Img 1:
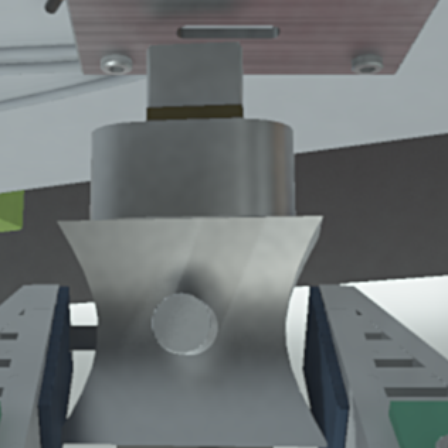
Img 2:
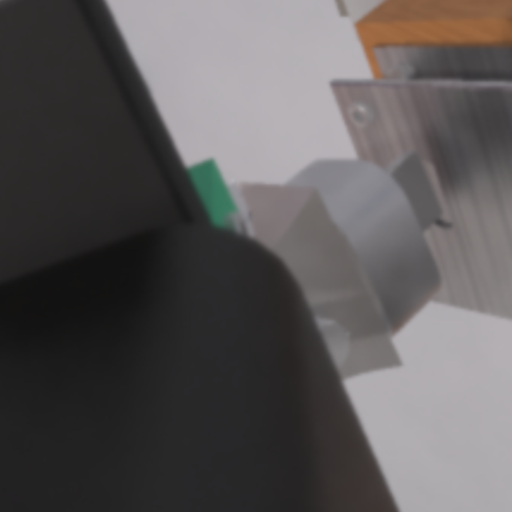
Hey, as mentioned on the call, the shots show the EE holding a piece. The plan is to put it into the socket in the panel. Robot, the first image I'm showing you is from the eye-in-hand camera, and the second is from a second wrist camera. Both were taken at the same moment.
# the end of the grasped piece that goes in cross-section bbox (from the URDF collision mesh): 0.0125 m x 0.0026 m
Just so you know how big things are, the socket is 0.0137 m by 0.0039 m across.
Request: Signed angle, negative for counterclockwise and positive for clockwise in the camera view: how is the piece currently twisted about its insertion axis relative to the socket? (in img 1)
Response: -7°

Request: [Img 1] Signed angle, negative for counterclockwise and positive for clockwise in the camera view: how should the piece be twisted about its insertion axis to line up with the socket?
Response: 7°

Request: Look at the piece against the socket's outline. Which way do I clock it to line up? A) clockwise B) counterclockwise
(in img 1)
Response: A

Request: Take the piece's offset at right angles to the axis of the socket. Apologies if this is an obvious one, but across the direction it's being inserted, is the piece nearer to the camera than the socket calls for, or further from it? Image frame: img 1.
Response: nearer

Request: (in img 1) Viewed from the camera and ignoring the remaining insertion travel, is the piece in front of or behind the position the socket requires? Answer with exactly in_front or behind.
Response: in_front

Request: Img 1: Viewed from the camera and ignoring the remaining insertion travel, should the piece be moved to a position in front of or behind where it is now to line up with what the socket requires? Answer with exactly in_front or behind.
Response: behind

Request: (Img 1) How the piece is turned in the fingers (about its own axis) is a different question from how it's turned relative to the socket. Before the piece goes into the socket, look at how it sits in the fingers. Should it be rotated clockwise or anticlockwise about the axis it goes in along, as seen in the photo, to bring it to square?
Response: It should be rotated clockwise.

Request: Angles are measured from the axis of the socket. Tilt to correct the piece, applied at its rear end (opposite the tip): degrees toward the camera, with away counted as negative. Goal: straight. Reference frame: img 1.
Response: 5°

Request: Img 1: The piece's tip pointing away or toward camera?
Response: toward

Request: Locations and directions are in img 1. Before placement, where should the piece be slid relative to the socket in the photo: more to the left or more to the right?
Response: It should be slid more to the right.
